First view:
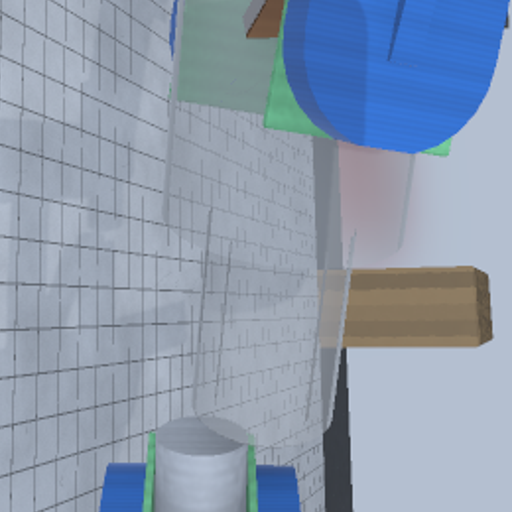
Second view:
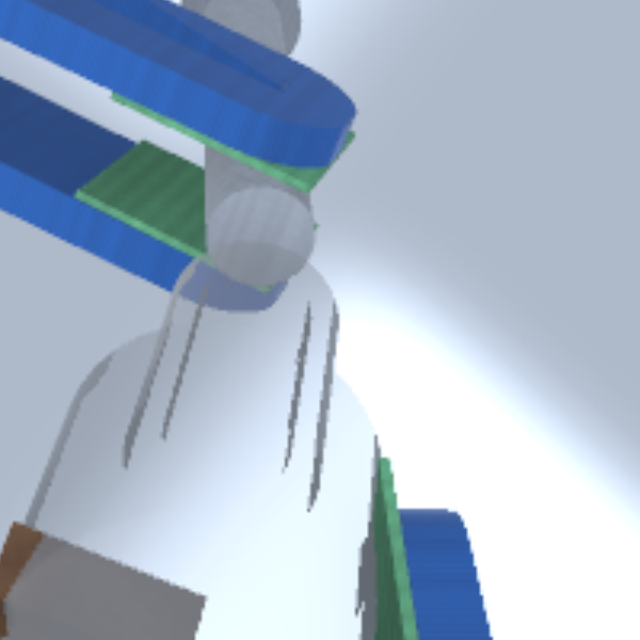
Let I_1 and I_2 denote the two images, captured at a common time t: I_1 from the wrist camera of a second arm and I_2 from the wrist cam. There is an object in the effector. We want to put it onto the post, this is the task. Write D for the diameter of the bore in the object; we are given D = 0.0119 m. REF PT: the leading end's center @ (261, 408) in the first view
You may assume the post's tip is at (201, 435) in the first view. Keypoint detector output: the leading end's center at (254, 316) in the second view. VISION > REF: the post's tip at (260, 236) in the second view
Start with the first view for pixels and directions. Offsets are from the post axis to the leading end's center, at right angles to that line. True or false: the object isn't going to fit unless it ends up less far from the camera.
True

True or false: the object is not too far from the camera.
False

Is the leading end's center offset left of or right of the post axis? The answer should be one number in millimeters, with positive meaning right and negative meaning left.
+7.3

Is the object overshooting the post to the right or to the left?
right

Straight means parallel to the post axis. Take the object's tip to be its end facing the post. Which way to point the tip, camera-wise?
Toward the camera.

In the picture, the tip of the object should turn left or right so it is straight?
right

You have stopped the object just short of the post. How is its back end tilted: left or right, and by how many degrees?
Right, 4°

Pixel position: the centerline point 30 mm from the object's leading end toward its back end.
(286, 180)

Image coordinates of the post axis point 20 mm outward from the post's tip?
(204, 276)

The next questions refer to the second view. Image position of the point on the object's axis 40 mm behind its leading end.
(194, 584)

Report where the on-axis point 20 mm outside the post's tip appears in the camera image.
(270, 340)

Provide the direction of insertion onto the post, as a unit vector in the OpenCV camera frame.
[-0.02, -0.28, 0.96]

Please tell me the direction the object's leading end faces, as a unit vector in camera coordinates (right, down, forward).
[0.14, -0.29, 0.95]

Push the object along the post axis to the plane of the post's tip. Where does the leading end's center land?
(253, 302)

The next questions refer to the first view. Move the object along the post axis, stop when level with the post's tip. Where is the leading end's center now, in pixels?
(260, 429)
